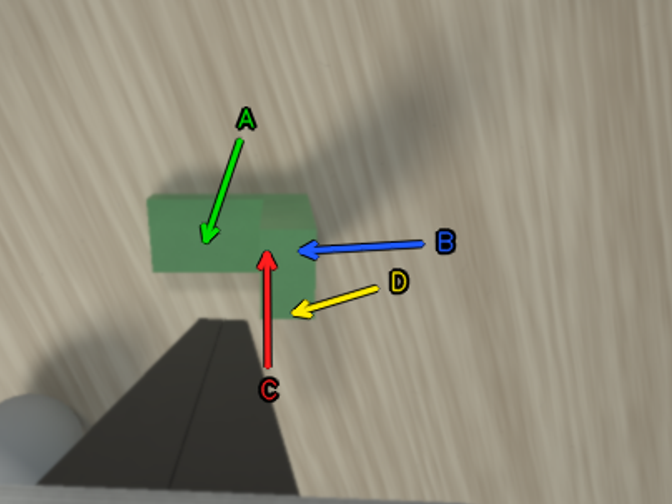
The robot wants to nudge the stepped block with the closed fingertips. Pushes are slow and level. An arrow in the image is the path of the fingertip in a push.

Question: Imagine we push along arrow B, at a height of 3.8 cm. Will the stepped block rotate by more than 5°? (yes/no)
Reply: no

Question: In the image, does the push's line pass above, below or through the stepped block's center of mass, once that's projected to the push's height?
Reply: Through it

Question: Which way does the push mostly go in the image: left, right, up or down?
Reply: left
